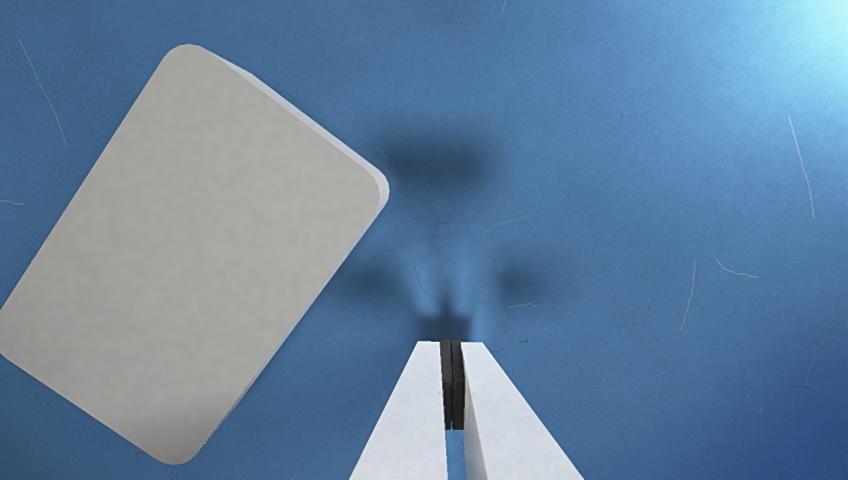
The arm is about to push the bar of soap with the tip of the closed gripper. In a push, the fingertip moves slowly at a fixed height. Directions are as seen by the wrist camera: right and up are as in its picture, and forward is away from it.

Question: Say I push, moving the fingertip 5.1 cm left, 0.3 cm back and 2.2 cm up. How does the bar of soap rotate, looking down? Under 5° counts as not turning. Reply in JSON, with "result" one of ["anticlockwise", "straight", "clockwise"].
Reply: {"result": "straight"}

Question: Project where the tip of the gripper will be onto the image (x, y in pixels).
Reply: [238, 272]

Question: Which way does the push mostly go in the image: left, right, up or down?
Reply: left

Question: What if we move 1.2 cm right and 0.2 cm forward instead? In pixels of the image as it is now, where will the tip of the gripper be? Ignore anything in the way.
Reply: [495, 359]
